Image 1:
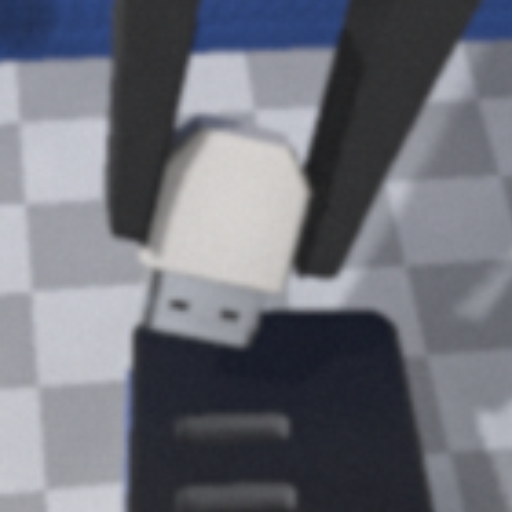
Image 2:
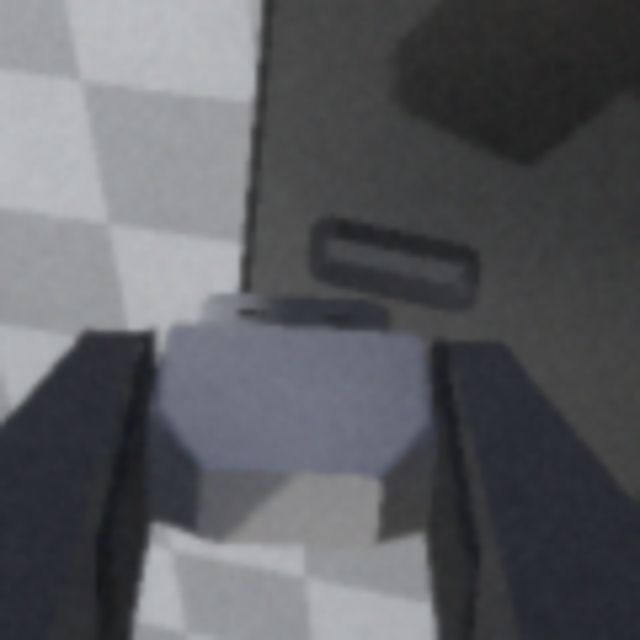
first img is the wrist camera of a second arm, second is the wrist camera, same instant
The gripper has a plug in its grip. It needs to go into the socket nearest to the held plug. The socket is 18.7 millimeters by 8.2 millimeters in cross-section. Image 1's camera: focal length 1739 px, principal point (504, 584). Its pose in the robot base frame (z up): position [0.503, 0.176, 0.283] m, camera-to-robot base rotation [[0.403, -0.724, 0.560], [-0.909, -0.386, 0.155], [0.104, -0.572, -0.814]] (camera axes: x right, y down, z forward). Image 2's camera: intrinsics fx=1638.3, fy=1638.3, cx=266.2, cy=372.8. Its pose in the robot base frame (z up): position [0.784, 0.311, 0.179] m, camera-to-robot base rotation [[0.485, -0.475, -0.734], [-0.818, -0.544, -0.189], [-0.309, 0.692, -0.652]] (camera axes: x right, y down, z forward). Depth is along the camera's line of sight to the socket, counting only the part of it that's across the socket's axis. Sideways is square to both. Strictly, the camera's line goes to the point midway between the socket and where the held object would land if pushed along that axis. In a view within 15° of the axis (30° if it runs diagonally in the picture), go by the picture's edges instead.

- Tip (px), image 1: (195, 327)
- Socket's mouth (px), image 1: (231, 428)
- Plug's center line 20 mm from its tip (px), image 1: (224, 214)
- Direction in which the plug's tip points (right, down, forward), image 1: [-0.31, 0.82, 0.49]
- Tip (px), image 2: (294, 332)
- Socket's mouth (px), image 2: (392, 264)
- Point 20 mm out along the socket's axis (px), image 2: (343, 350)
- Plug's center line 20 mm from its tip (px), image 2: (291, 427)
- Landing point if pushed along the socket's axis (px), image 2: (346, 252)
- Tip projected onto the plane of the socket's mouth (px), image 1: (200, 428)

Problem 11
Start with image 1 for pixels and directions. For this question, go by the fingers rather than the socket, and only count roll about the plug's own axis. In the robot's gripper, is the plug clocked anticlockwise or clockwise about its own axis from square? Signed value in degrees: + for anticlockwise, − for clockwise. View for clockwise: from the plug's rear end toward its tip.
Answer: -1.4

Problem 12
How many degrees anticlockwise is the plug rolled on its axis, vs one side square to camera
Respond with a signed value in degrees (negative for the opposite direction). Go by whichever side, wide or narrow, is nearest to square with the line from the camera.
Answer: 9.8

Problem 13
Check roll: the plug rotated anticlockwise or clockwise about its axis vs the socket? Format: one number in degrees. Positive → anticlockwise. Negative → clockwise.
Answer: 2.8

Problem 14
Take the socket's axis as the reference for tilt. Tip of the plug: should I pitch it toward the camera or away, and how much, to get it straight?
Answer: Away, 5.0°

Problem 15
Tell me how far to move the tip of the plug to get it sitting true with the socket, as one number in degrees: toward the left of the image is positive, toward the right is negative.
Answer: -15.3°

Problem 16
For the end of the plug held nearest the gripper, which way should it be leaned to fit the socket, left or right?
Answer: left
